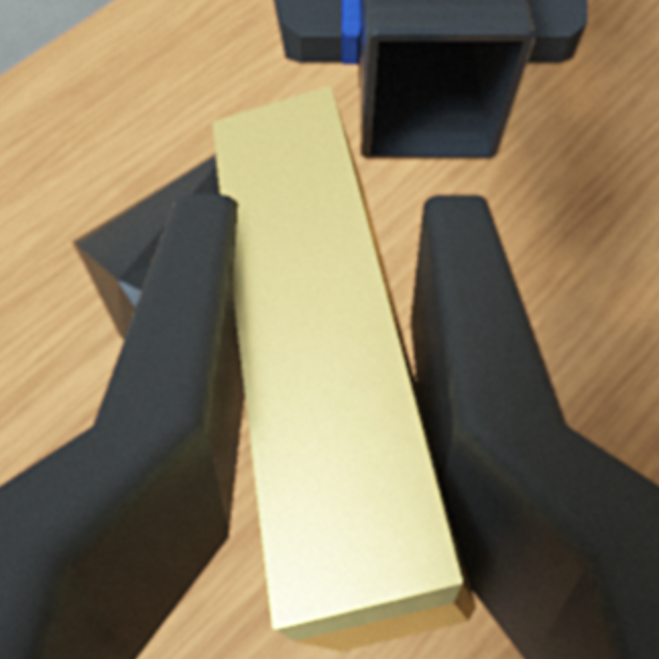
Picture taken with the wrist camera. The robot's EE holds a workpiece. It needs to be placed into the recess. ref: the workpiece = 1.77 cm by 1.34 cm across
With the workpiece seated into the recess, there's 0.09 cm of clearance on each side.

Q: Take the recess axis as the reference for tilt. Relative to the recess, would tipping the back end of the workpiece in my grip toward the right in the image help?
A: No
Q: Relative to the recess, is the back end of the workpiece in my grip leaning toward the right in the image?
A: Yes
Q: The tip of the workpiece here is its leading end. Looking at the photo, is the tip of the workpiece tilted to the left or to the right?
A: To the left.
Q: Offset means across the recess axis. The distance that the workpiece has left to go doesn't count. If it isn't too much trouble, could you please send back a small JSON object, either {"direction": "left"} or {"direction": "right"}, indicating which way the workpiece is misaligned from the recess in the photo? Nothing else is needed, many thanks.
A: {"direction": "left"}
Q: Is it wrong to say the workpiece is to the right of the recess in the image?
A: Yes
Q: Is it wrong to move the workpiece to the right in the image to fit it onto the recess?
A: No
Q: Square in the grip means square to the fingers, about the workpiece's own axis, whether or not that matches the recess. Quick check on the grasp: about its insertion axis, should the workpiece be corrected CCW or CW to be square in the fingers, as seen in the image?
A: CW
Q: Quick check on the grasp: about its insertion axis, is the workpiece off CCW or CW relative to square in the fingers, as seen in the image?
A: CCW
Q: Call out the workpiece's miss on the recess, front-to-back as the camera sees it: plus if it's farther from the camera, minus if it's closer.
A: +3.6 mm
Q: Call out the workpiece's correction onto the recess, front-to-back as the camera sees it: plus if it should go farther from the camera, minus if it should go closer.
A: -3.6 mm
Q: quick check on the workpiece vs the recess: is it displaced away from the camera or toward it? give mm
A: away from the camera, 3.6 mm
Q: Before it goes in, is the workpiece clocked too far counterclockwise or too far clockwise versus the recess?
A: counterclockwise
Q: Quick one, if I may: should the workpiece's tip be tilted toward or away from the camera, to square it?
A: Toward
